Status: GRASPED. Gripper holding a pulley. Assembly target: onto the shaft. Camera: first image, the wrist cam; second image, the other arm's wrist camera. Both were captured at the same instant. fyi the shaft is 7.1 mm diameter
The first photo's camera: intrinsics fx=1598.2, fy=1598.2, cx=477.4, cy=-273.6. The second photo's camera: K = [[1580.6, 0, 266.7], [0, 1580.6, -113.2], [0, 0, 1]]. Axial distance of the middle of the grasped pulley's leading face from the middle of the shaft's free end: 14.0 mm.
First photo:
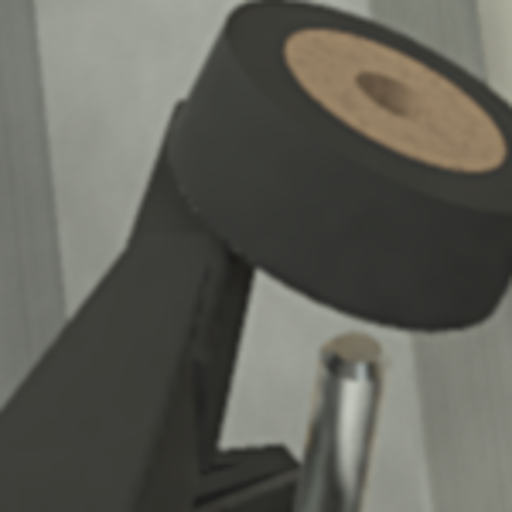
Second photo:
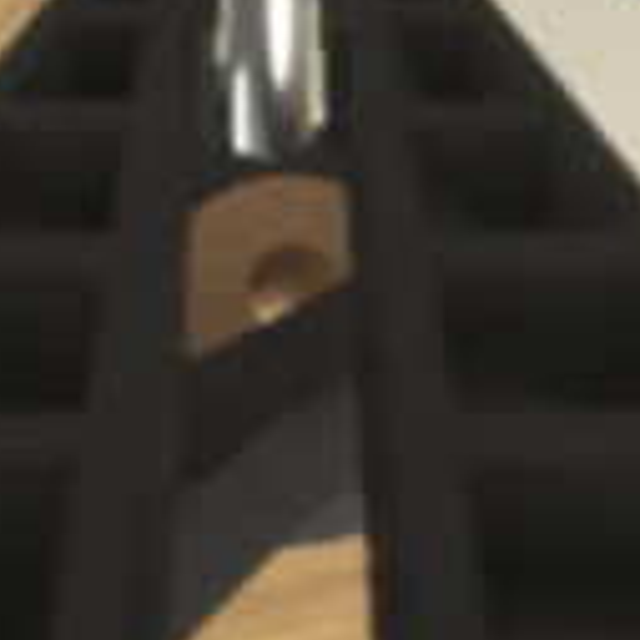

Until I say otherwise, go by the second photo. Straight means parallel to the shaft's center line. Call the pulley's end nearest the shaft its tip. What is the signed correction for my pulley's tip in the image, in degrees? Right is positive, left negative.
-6.5°
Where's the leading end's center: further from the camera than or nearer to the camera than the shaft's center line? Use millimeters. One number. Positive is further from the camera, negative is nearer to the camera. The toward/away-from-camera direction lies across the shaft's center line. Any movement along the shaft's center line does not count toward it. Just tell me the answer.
-3.5
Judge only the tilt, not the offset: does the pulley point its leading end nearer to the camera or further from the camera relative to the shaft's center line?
nearer
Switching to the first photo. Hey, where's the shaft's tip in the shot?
(357, 347)
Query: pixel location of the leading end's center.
(334, 215)
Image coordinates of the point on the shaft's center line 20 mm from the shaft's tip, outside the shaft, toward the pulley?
(388, 163)
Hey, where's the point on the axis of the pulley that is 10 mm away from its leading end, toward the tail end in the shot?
(381, 125)
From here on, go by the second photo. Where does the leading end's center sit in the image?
(296, 289)
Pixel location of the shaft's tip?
(269, 139)
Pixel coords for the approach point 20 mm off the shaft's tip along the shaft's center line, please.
(269, 307)
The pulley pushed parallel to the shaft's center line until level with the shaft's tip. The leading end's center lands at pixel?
(297, 168)
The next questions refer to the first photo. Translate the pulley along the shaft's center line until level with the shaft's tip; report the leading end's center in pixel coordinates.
(313, 343)
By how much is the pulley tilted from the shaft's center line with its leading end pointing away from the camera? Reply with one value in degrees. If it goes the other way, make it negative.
-5.9
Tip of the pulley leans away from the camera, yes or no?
No
